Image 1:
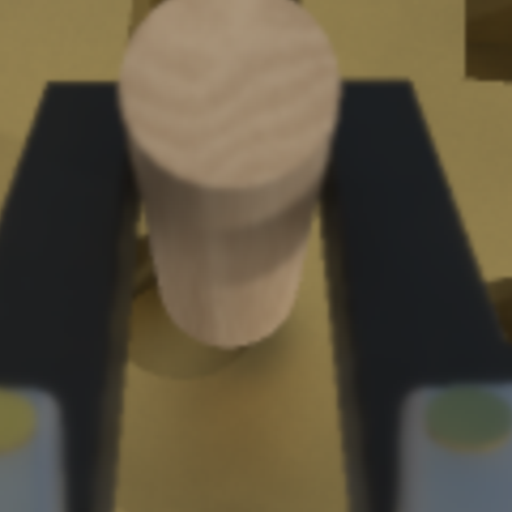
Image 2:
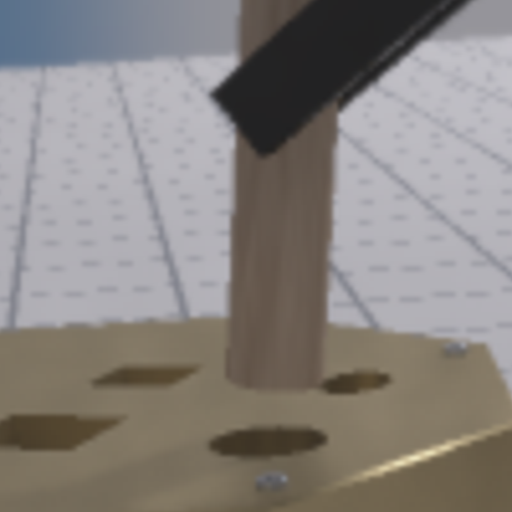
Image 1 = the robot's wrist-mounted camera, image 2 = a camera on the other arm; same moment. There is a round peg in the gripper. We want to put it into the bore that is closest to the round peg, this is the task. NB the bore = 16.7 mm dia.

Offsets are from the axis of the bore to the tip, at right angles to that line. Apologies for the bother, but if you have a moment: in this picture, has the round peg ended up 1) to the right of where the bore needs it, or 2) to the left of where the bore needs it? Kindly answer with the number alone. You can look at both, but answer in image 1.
1
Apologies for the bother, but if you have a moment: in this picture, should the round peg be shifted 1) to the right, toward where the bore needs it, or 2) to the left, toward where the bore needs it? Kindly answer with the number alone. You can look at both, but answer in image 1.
2
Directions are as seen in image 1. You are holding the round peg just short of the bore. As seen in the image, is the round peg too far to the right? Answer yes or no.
Yes
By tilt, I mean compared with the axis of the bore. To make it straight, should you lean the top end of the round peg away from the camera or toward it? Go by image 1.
away
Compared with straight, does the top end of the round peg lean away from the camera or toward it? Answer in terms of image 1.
toward
